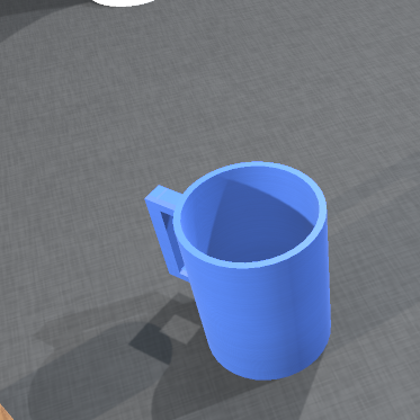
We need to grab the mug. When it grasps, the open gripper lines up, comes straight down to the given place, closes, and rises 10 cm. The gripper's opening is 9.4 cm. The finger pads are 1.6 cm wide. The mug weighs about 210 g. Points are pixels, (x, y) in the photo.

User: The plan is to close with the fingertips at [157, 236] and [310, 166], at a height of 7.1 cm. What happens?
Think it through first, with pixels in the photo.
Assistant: Way in: clear.
The fingers overlap it by 2.2 cm from their tips.
Width at the pads: 4.8 cm
Once gripped, the pads press on it head-on.
Weight: about 210 g
Center of mass: [252, 278], 2.7 cm horizontally from the middle of where it's gripped
The pads can hold that.
Answer: It's held firmly, and lifts cleanly.
